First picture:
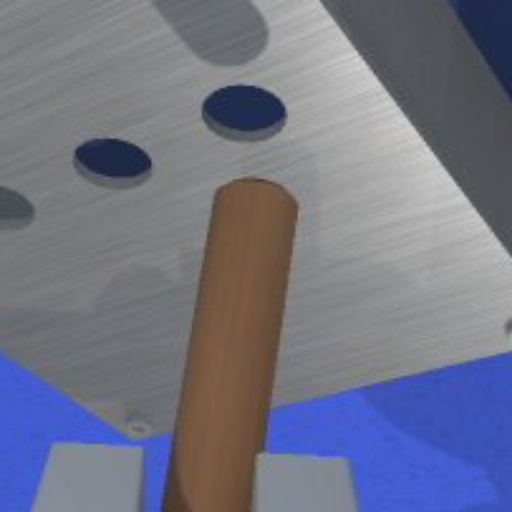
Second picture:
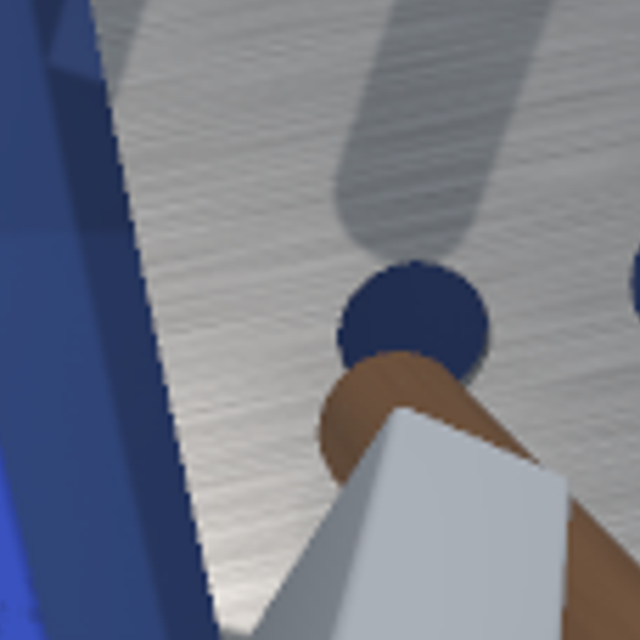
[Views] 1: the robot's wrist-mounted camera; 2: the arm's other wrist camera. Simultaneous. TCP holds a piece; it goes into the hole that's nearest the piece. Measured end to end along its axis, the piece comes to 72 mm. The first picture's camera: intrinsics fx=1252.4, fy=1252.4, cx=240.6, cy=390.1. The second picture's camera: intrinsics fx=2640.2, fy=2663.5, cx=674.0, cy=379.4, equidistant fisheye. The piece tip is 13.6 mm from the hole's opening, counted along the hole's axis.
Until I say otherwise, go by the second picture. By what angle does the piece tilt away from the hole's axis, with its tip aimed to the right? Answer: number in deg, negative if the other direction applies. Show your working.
Tip at (392, 425)
10 mm back along its center line: (430, 471)
If it were straight, that would be at (410, 486)
The difference has a component of 23.9 px to the right
At about 17.32 px/mm, that's 23.9 / 17.32 = 1.4 mm
Its rear end leans asin(1.4 / 10) = 8° that way, so its tip points to the left
Answer: -8
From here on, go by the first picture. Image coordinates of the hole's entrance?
(244, 114)
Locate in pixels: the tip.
(257, 196)
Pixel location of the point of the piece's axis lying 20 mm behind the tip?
(231, 359)
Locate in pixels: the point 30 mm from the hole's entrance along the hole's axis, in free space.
(226, 329)
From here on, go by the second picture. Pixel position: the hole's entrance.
(414, 336)
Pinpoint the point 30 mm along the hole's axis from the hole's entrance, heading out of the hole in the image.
(476, 509)
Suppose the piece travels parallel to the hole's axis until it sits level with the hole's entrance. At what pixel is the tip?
(370, 352)
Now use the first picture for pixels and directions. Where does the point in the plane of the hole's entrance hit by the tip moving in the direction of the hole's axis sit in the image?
(263, 103)
